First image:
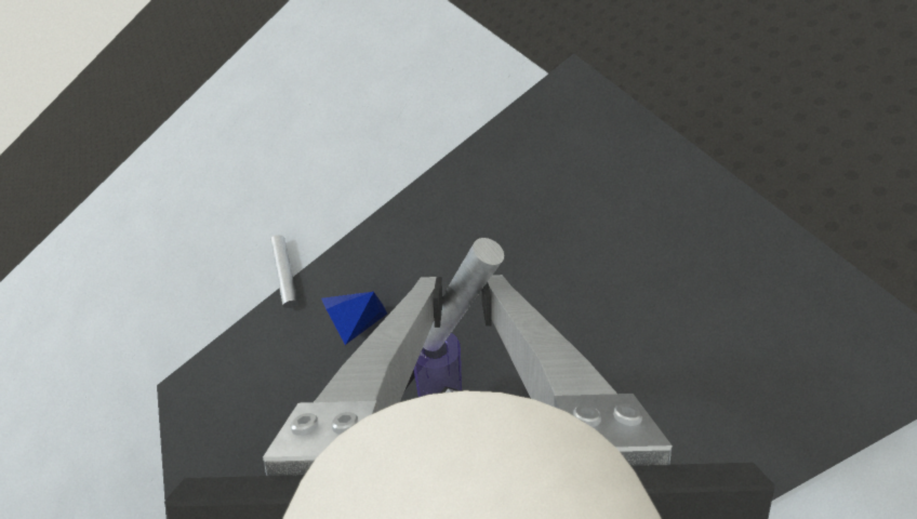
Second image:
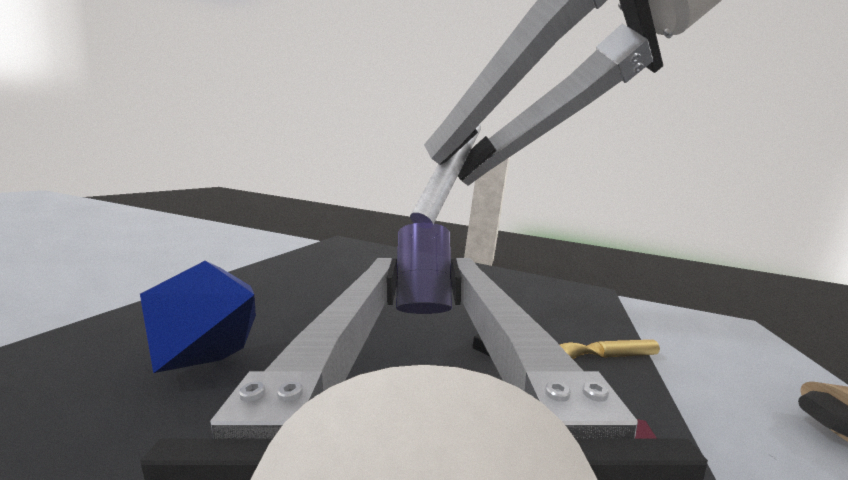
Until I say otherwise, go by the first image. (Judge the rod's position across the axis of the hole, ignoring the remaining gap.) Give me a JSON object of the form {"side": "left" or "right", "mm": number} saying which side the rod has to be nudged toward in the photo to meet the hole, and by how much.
{"side": "right", "mm": 2}

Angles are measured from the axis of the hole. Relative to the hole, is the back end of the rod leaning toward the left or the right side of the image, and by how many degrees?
Toward the right side, 19 degrees

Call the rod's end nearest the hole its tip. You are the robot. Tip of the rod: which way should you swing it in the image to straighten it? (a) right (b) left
a

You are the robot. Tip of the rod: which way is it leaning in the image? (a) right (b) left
b

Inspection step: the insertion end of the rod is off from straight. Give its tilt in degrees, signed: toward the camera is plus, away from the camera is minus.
-16°
